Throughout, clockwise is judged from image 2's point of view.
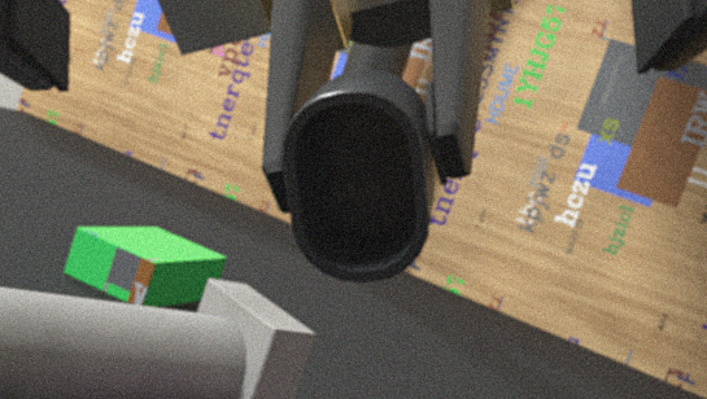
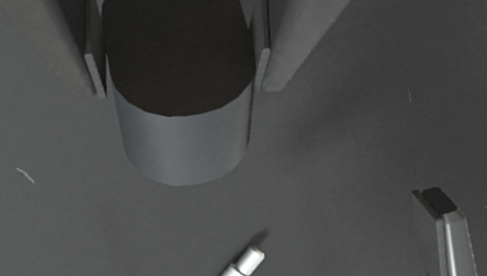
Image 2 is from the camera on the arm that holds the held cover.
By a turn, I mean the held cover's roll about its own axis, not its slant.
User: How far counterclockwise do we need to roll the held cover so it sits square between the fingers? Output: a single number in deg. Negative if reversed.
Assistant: -8
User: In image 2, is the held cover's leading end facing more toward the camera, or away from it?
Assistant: Away
